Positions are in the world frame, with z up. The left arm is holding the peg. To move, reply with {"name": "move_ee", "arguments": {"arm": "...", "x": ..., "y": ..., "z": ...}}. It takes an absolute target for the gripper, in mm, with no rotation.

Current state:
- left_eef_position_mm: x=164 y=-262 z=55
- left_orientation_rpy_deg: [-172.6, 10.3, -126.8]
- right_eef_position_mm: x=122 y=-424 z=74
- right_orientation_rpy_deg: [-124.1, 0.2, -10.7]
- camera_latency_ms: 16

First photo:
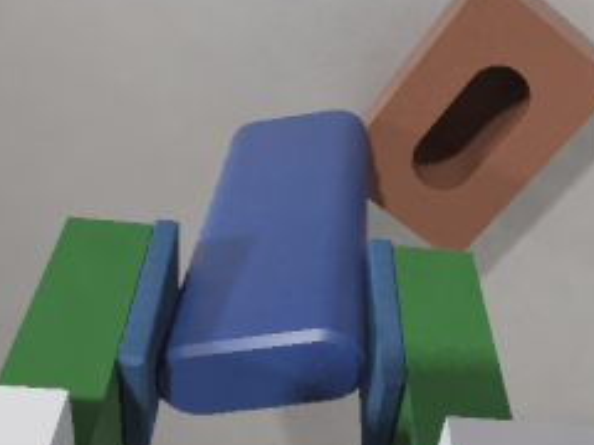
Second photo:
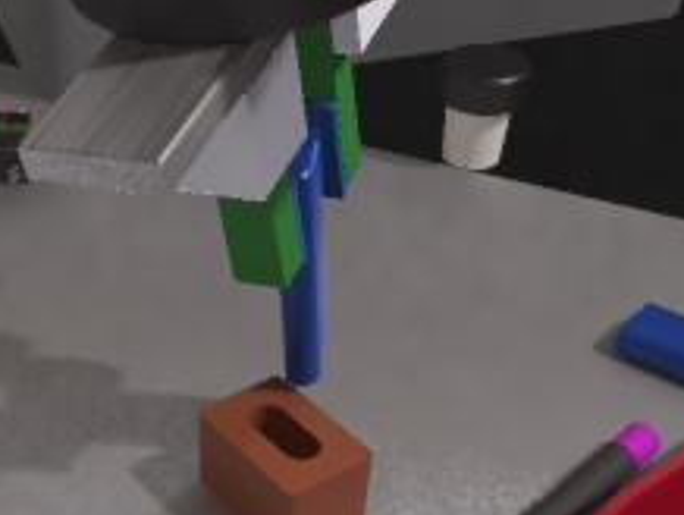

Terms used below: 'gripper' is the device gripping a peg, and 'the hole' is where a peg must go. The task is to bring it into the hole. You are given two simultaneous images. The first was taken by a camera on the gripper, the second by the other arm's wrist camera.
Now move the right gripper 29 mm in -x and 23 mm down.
{"name": "move_ee", "arguments": {"arm": "right", "x": 93, "y": -424, "z": 51}}
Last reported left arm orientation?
[-172.6, 10.3, -126.8]
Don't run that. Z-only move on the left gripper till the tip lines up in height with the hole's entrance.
{"name": "move_ee", "arguments": {"arm": "left", "x": 164, "y": -262, "z": 53}}
